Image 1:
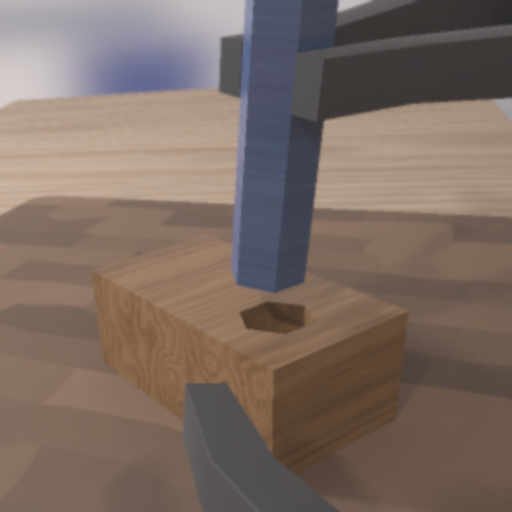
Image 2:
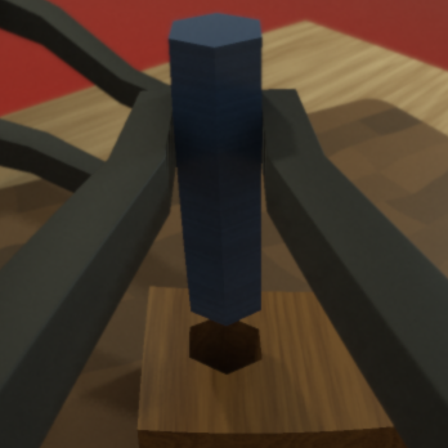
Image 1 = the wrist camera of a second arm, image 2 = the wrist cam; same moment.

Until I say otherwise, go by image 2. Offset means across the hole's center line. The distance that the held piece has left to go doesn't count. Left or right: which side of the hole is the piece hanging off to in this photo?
left
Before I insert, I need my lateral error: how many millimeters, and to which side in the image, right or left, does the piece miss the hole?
0.9 mm, left
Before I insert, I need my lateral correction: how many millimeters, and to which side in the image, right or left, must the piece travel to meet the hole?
0.9 mm, right
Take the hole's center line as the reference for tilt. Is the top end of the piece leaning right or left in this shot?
Left.
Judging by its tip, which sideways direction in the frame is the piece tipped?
Right
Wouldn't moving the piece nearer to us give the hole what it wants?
Yes
